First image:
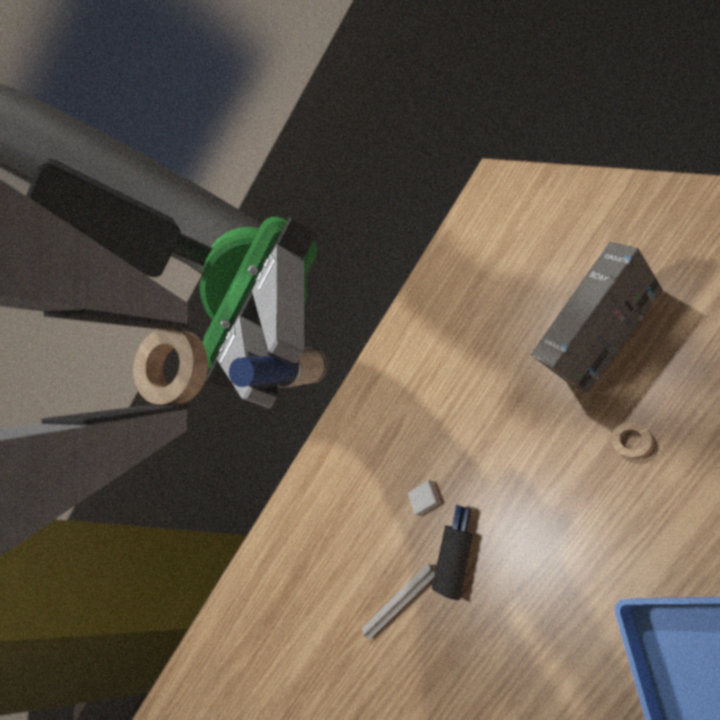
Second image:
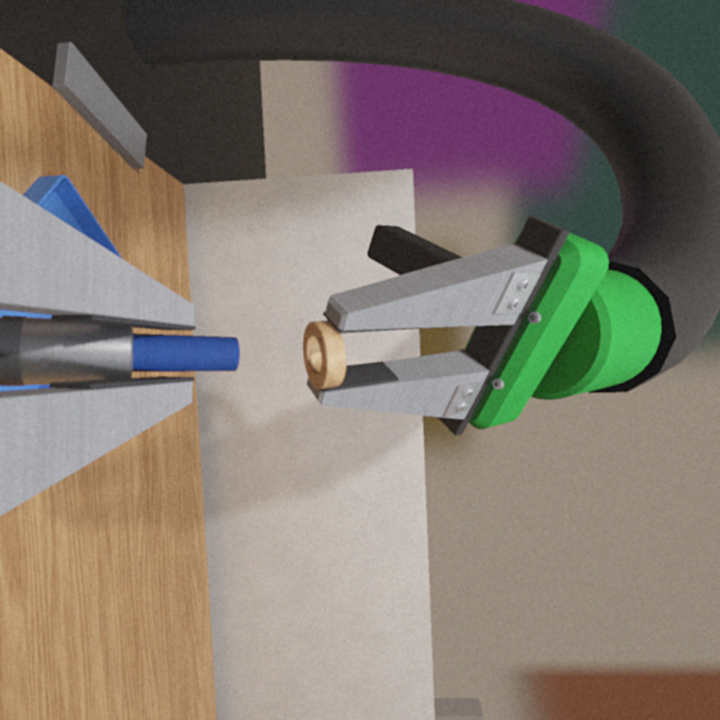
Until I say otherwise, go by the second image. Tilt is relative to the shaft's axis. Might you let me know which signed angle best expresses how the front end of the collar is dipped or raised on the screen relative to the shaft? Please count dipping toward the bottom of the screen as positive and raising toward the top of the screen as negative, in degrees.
+7°
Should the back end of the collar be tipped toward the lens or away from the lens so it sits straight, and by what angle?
Away from the lens, 5°
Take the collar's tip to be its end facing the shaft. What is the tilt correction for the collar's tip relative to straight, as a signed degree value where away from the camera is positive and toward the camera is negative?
-5°
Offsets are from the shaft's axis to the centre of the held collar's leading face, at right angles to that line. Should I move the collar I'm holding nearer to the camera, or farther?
I should move it farther.
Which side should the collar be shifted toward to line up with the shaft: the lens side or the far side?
the far side
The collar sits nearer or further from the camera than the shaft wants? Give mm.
Nearer, 5 mm.
